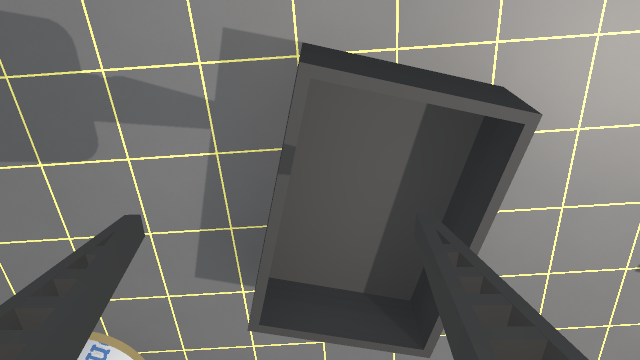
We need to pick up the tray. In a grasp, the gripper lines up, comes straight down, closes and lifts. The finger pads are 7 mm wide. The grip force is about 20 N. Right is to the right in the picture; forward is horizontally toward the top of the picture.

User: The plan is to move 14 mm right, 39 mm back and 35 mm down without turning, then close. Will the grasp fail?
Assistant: No

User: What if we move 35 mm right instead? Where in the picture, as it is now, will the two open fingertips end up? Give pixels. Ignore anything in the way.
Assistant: (272, 224) and (542, 223)

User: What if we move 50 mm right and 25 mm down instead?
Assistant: (326, 181) and (553, 180)
